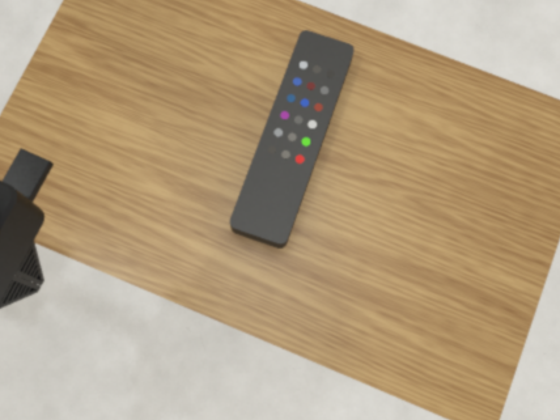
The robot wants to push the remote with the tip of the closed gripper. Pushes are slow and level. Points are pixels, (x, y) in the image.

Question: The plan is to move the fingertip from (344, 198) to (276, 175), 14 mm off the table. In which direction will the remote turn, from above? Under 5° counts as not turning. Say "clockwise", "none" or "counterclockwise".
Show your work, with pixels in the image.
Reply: In the image, it goes mostly left.
The center of mass is at (293, 137).
The push's line passes below the center of mass.
Pushing left, below the center of mass, turns it clockwise.
Answer: clockwise
